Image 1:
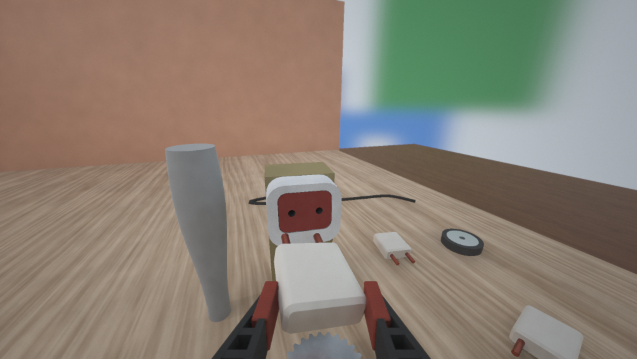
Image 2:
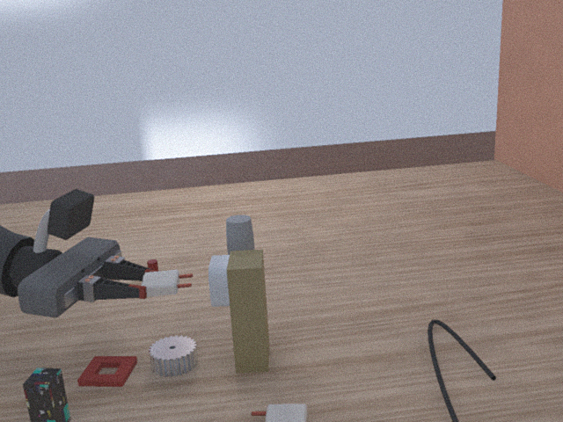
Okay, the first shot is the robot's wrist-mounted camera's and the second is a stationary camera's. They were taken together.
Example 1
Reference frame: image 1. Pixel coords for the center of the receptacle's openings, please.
[305, 212]
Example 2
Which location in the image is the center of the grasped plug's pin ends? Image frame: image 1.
[301, 235]
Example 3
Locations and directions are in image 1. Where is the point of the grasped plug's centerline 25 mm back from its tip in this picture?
[310, 265]
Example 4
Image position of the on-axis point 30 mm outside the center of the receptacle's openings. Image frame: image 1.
[314, 236]
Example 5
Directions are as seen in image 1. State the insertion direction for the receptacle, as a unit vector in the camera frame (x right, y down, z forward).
[-0.23, -0.31, 0.92]
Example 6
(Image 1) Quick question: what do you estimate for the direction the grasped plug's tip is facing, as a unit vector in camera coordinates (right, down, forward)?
[-0.27, -0.34, 0.90]
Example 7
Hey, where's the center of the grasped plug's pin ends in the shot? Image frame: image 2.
[192, 280]
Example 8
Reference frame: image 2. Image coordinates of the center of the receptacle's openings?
[212, 278]
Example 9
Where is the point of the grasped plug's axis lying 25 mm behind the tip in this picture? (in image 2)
[169, 282]
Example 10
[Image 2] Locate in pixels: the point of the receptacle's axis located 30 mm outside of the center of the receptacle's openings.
[184, 280]
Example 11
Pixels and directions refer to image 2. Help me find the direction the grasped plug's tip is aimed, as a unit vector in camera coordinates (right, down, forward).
[0.99, -0.10, 0.01]
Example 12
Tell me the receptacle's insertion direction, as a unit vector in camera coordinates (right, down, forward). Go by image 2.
[1.00, -0.05, -0.01]
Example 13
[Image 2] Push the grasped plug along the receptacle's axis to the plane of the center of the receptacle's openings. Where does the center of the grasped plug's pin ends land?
[212, 279]
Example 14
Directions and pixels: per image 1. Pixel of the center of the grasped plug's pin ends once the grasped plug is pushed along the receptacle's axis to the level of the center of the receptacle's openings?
[296, 217]
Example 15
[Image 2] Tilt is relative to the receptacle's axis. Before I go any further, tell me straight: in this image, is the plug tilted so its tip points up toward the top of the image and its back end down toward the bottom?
Yes
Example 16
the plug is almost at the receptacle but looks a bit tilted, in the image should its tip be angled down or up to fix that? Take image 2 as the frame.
its tip should be angled down.
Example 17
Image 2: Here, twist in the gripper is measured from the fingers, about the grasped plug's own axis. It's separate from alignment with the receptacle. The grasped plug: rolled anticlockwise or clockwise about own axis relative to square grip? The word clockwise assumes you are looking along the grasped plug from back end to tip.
clockwise
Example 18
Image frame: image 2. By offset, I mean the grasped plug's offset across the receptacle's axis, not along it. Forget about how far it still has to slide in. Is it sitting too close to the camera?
No
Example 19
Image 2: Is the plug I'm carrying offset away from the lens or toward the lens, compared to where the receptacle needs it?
It's offset away from the lens.
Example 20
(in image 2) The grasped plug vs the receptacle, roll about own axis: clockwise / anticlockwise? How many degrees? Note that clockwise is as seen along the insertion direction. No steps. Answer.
9 deg clockwise
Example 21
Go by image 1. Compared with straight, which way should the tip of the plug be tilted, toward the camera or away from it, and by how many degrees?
Away from the camera, 3°
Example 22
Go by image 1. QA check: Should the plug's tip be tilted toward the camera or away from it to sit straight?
The tip should be tilted 3° away from the camera.
